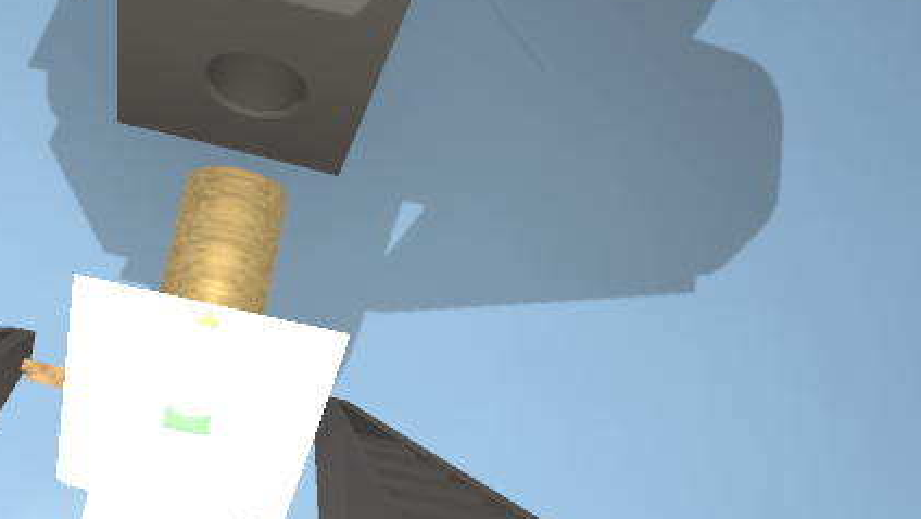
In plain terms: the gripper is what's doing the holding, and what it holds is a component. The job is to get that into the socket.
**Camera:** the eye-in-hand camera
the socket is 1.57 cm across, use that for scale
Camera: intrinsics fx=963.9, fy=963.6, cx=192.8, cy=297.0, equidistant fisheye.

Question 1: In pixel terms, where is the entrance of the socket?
(255, 86)
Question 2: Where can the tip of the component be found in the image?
(237, 187)
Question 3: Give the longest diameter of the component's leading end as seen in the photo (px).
98 px
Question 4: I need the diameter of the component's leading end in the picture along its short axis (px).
38 px
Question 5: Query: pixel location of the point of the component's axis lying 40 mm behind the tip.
(178, 455)
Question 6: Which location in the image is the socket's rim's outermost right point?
(302, 98)
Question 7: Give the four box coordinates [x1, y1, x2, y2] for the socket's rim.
[207, 56, 303, 115]
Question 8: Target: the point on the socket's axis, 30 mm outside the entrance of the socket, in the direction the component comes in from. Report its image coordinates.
(213, 251)
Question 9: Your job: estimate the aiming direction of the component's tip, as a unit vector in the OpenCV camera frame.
[0.21, -0.94, 0.27]
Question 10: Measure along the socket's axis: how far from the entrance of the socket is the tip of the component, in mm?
20.3 mm
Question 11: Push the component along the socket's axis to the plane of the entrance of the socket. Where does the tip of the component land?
(264, 78)
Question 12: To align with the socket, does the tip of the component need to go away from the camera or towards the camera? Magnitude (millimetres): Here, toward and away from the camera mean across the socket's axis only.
Away, 2.8 mm
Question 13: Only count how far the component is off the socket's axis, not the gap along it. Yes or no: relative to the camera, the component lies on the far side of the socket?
No
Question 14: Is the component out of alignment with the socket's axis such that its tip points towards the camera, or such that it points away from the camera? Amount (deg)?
Towards, 6 degrees
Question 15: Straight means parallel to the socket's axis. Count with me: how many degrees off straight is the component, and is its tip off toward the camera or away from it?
6 degrees, toward the camera.
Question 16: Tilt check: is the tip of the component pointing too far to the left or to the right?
left
